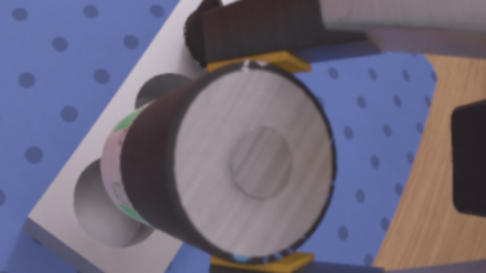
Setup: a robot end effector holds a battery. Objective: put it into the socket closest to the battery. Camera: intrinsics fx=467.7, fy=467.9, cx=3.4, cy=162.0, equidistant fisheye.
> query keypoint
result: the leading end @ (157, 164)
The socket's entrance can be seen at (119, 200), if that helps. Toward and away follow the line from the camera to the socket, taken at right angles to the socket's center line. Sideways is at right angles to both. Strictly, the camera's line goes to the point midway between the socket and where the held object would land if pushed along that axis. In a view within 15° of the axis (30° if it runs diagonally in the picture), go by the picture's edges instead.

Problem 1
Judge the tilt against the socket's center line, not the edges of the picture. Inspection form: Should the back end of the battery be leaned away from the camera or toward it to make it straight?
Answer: The back end should be leaned 9° away from the camera.
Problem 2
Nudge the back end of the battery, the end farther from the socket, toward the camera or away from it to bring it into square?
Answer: Away from it
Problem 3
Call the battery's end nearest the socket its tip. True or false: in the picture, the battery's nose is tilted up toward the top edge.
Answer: True
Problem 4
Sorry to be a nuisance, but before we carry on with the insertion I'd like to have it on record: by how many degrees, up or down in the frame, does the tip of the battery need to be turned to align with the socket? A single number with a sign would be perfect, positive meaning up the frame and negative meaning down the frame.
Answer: -9°
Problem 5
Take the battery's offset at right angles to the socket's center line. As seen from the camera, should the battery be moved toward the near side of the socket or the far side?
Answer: near
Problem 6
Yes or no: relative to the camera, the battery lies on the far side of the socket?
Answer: Yes
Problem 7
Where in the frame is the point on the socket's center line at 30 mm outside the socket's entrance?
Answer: (143, 186)
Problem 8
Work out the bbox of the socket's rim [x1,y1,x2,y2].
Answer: [73, 154, 163, 247]
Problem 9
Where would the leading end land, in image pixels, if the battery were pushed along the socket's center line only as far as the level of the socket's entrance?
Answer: (120, 189)
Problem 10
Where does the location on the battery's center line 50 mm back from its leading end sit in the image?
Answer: (232, 163)
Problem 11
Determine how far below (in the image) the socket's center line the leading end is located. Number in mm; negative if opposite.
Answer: -3.1
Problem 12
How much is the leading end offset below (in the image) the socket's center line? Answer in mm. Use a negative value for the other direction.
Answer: -3.1
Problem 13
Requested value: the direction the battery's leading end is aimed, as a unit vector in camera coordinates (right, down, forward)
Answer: [0.05, 0.01, 1.00]
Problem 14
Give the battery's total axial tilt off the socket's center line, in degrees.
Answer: 13 degrees
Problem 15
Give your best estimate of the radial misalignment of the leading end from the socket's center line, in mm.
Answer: 4.0 mm
